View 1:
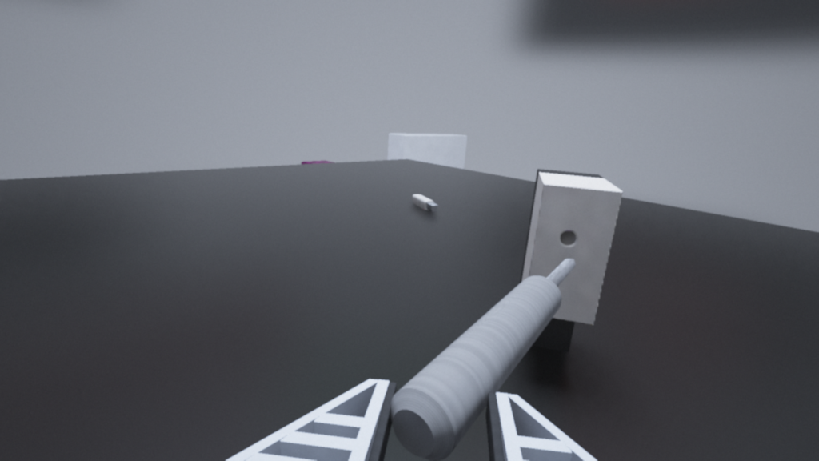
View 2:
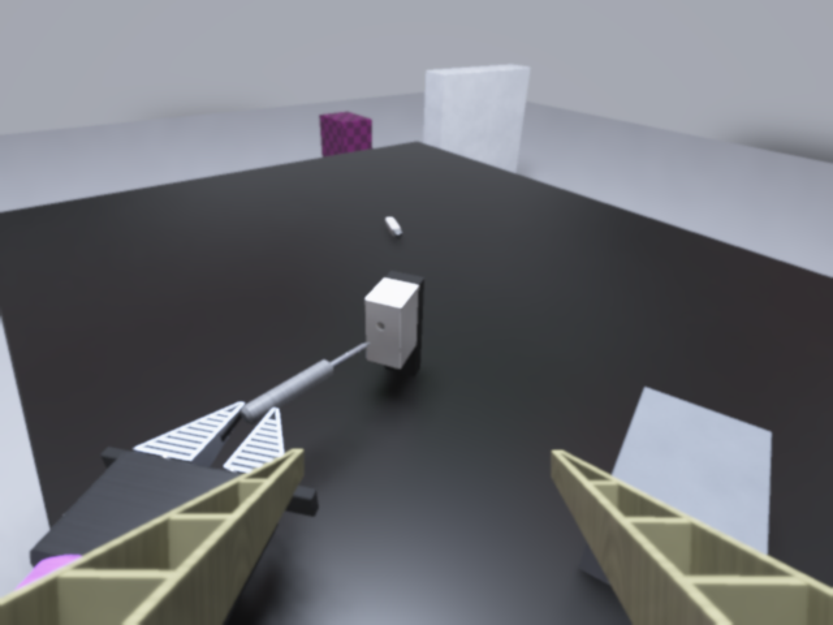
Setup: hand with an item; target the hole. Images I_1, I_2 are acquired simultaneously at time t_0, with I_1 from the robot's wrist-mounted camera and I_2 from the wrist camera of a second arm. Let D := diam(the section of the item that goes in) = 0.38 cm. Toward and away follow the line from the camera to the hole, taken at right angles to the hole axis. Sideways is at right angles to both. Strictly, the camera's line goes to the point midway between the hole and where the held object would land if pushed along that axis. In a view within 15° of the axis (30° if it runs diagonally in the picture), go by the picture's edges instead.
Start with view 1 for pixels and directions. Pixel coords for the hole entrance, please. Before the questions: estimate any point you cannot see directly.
[568, 238]

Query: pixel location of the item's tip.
[573, 259]

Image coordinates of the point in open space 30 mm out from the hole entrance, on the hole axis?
[580, 266]

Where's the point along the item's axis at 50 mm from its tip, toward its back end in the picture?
[521, 315]

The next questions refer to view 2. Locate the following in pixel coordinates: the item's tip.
[369, 342]

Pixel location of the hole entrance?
[380, 326]

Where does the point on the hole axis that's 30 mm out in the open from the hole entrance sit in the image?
[361, 350]

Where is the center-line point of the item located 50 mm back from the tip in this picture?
[310, 378]

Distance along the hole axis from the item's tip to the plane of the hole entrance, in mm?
17 mm

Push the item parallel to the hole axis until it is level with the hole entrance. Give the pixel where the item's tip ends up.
[380, 329]

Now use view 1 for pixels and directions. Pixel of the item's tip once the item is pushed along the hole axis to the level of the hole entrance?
[567, 244]

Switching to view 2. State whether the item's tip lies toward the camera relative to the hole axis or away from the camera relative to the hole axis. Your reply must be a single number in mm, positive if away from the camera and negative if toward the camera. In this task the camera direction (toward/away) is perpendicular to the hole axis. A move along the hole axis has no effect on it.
2

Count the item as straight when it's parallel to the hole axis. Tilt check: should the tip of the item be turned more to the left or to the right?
left

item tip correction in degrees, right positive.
-17

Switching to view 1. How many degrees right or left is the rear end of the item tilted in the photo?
17° left.

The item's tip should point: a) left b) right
a
